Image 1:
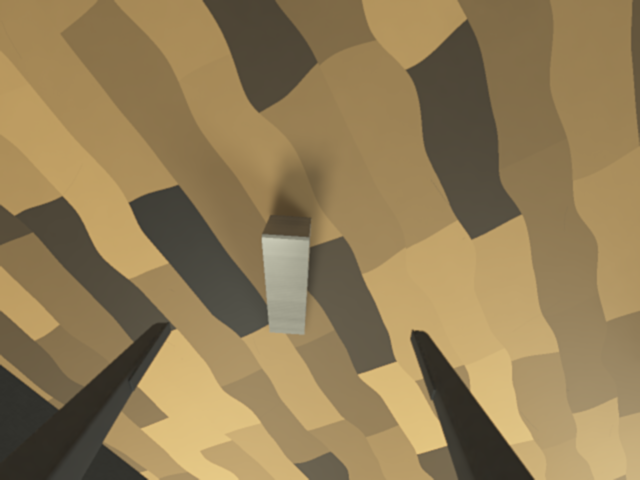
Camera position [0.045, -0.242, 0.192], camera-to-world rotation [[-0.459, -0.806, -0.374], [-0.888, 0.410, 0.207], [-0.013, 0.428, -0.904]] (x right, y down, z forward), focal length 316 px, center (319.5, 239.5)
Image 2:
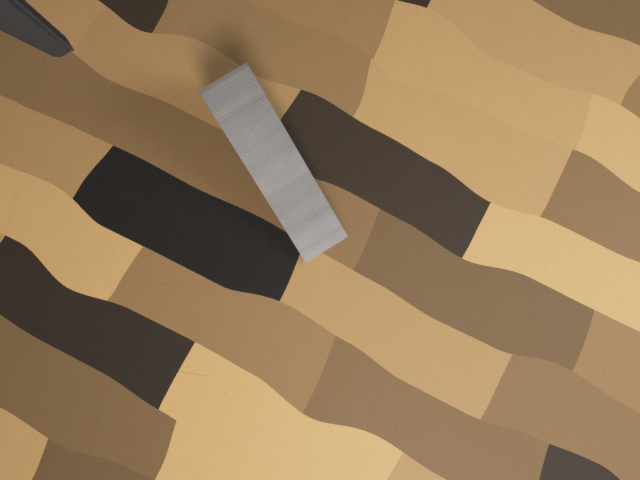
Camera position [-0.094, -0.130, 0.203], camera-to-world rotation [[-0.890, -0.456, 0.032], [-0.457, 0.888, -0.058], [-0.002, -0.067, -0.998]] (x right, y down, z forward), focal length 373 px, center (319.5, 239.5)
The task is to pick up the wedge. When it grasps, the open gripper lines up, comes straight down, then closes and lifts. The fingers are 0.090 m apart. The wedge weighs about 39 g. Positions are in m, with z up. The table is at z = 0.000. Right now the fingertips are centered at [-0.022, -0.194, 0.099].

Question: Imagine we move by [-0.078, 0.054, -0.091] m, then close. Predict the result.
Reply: The fingers miss it, and close on air.

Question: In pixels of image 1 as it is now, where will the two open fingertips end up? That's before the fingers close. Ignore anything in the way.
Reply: [232, 343] and [350, 346]
